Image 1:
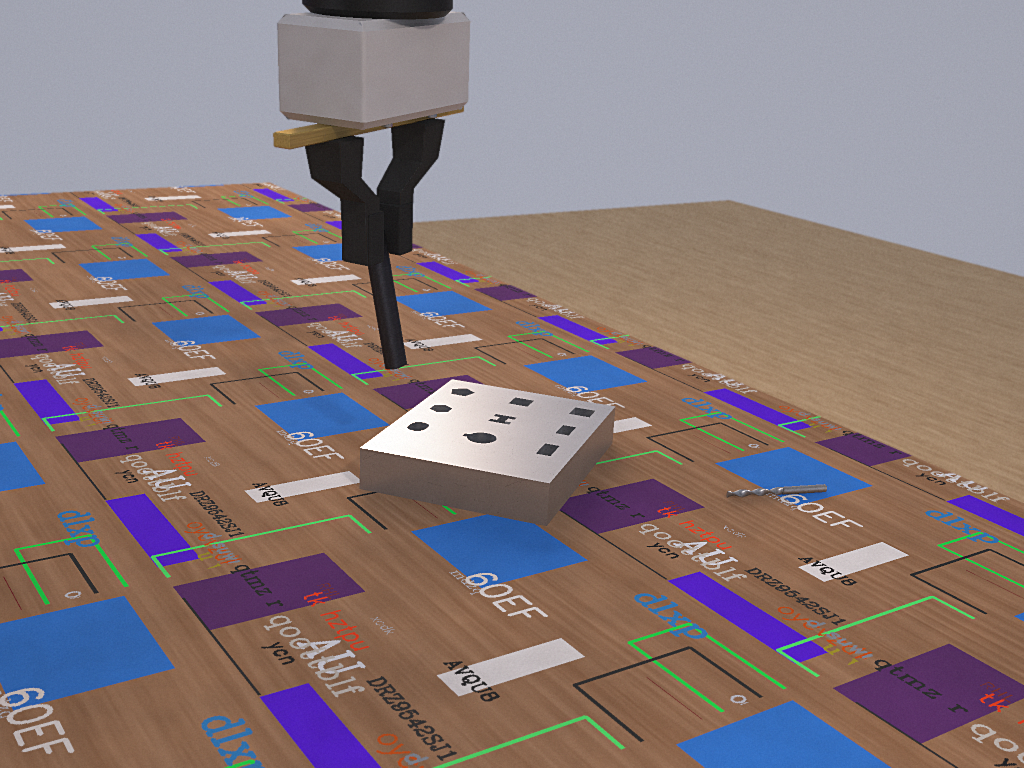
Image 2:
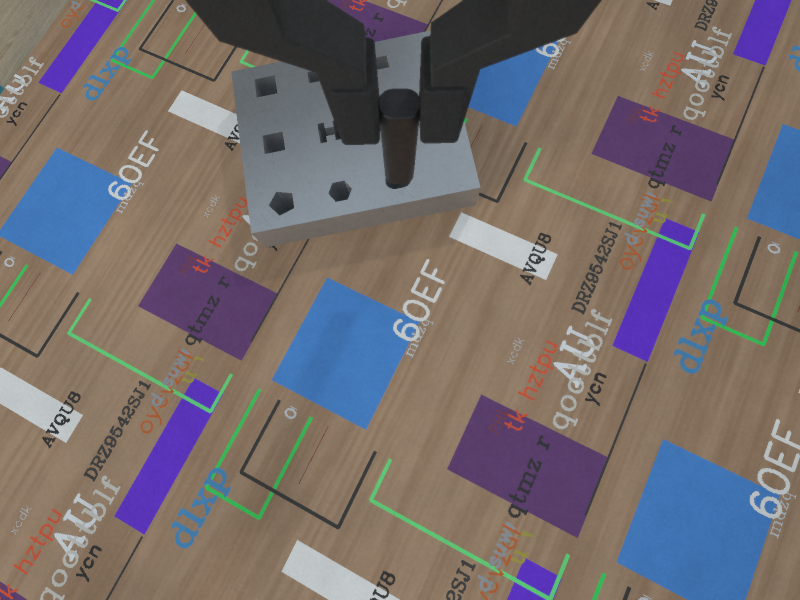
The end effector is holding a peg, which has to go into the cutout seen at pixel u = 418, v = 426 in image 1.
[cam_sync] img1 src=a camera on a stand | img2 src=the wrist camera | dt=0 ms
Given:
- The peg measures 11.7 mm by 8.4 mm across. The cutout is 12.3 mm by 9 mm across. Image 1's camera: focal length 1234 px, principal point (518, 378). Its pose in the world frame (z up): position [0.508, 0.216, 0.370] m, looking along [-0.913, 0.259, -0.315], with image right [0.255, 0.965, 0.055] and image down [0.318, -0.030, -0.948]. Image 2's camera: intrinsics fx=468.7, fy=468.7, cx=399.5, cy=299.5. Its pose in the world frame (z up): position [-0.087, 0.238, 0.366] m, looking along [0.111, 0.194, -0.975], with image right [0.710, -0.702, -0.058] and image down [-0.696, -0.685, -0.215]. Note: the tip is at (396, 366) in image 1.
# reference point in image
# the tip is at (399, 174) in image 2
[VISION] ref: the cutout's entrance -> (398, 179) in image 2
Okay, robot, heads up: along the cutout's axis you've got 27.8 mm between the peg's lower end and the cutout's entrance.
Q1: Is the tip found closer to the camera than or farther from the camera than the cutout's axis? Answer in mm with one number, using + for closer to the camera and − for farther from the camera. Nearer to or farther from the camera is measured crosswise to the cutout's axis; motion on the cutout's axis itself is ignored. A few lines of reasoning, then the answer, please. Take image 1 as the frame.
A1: Image 1: tip at (396, 366), cutout at (418, 426)
Image 2: tip at (399, 174), cutout at (398, 179)
Let g be the gap along the axis, d the offset away from image 1's camera, and s the offset to the right in image 1
s ≈ -11.0 mm
In image 1 it looks 27.6 mm out along the axis: 0.94 g + 0.35 d = 27.6
In image 2 it looks 0.8 mm across the axis (right is positive): -0.89 d - 0.46 s = 0.8
Solving: g = 27.6 mm, d = 4.8 mm
Answer: -4.8

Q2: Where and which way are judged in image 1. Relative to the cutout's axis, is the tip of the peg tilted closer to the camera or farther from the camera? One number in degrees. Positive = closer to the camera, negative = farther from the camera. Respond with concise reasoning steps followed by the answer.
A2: Tip at (396, 366)
30 mm back along its center line: (385, 303)
If it were straight, that would be at (397, 303)
The difference has a component of 0.9 px farther from the camera
At about 0.57 px/mm, that's 0.9 / 0.57 = 1.6 mm
Its top leans asin(1.6 / 30) = 3° that way, so its tip points closer to the camera
Answer: 3

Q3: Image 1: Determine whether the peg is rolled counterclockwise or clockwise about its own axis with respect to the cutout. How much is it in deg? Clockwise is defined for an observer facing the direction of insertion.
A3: Clockwise, 10°

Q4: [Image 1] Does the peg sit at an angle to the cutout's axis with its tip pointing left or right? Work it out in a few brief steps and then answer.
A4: Tip at (396, 366)
30 mm back along its center line: (385, 303)
If it were straight, that would be at (397, 303)
The difference has a component of 12.2 px left
At about 2.2 px/mm, that's 12.2 / 2.2 = 5.5 mm
Its top leans asin(5.5 / 30) = 11° that way, so its tip points right
Answer: Right

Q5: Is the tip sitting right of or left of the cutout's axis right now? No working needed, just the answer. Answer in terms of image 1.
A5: Left

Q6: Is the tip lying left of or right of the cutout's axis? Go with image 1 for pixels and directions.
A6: Left
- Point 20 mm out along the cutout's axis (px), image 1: (419, 386)
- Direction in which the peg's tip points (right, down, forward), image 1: [0.13, 0.95, 0.27]
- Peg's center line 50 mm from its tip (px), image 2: (399, 123)
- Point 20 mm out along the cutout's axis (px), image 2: (395, 157)
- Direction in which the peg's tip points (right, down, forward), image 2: [0.00, 0.03, 1.00]
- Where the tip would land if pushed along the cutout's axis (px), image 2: (402, 202)
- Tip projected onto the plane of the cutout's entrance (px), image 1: (394, 422)

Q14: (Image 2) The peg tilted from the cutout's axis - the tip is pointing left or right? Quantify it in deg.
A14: Left, 2°

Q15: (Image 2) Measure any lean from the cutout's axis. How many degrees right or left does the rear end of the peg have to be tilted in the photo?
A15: 2° left.
